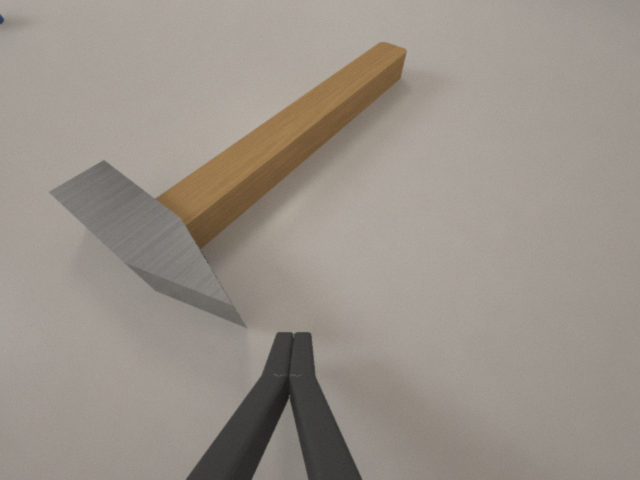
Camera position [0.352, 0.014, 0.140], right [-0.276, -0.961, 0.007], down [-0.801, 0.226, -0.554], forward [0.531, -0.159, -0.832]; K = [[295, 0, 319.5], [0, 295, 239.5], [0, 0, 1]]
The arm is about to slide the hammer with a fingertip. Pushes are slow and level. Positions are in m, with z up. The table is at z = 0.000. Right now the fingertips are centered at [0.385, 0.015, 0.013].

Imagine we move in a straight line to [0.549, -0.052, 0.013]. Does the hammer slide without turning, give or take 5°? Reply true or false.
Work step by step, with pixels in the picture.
The push goes from [294, 345] to [330, 102].
In the picture, it goes mostly up.
The center of mass is at [170, 218].
The push's line passes right of the center of mass.
Pushing up, right of the center of mass, turns it counterclockwise.
Answer: false

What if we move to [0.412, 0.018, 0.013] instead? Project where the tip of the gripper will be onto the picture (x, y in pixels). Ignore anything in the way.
[274, 289]
